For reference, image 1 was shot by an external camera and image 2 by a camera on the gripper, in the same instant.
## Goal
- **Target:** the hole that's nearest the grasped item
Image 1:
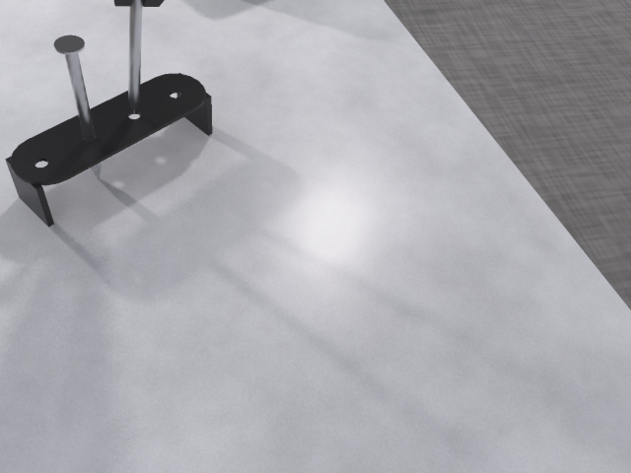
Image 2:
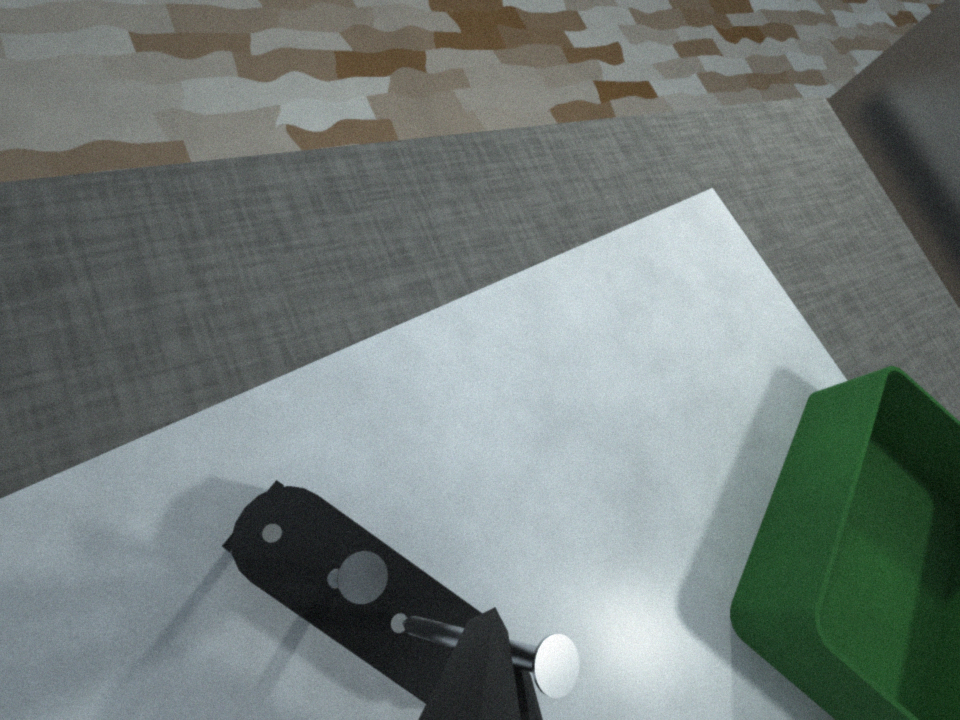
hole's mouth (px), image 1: (134, 115)
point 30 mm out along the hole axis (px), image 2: (423, 630)
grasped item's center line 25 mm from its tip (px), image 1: (134, 65)
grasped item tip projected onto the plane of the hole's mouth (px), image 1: (134, 114)
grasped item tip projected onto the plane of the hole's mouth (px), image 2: (401, 622)
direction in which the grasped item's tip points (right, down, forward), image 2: [-0.53, 0.26, 0.81]
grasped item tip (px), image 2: (402, 622)
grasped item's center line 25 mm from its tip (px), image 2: (438, 632)
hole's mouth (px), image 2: (399, 623)
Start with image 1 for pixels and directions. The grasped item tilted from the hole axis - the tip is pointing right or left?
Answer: left
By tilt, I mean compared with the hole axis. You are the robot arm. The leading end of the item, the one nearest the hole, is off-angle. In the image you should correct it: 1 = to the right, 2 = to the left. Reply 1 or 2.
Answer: 1
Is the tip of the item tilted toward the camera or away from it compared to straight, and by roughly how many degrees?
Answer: Toward the camera, 9°
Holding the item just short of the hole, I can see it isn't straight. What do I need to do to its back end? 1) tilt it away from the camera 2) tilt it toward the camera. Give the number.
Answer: 2
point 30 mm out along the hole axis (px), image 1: (127, 63)
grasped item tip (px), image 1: (133, 112)
